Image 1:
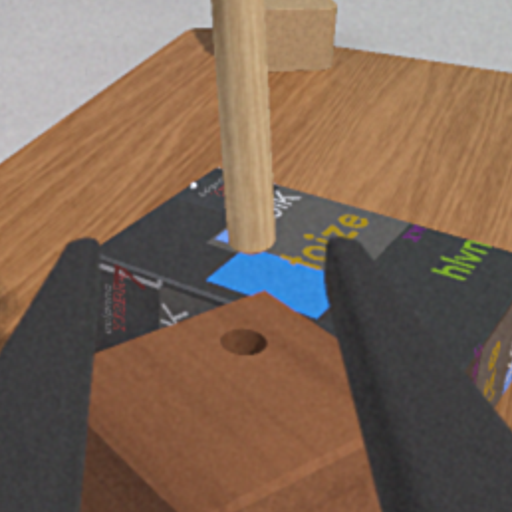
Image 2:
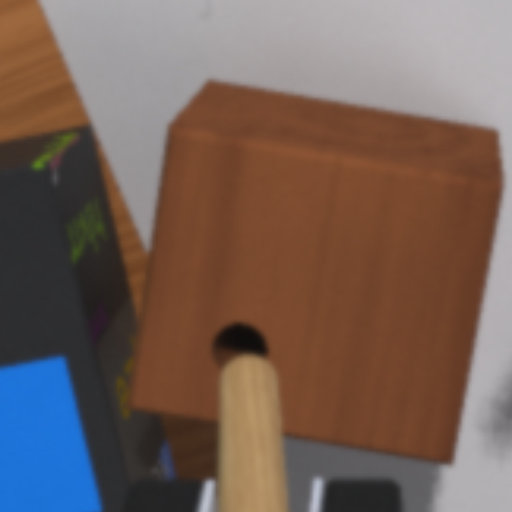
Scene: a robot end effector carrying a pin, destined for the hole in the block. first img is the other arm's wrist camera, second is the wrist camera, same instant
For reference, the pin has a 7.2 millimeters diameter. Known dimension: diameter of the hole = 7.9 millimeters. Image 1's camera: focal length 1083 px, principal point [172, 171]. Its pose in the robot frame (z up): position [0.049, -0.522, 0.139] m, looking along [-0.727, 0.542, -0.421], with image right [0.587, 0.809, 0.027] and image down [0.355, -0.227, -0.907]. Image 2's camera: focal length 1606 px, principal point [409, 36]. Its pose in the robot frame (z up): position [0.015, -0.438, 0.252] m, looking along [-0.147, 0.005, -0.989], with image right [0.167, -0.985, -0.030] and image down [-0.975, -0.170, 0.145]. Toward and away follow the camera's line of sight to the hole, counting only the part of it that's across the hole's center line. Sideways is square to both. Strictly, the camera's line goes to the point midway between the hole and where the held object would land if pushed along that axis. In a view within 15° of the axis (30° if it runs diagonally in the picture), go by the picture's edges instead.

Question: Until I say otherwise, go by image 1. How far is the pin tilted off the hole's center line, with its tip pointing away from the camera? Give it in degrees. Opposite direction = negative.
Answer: +5.7

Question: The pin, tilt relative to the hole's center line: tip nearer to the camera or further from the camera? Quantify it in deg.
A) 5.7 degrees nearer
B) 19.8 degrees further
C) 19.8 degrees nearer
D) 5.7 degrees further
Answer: D

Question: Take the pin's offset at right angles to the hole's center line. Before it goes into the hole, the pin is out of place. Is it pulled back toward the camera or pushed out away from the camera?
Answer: Pulled back

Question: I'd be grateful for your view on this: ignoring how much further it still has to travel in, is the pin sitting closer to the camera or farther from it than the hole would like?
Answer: closer

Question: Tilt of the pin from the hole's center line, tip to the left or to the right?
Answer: Right

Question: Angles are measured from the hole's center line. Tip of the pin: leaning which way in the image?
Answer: Right

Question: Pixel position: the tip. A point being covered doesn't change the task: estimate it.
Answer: [252, 246]

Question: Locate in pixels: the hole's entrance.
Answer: [243, 341]

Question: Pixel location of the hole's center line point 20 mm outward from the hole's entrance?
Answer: [250, 235]

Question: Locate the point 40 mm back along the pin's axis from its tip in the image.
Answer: [237, 1]

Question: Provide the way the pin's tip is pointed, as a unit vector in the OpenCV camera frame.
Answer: [0.09, 0.86, 0.50]

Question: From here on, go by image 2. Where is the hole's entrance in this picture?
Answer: [239, 350]

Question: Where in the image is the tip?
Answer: [248, 379]

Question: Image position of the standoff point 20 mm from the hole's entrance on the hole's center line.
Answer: [218, 403]

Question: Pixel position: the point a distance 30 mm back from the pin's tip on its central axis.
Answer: [252, 482]

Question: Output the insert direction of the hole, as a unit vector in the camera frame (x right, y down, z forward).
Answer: [0.03, -0.14, 0.99]

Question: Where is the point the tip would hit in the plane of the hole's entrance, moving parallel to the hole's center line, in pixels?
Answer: [267, 325]

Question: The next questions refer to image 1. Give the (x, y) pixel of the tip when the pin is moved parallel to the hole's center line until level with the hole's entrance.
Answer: [244, 360]
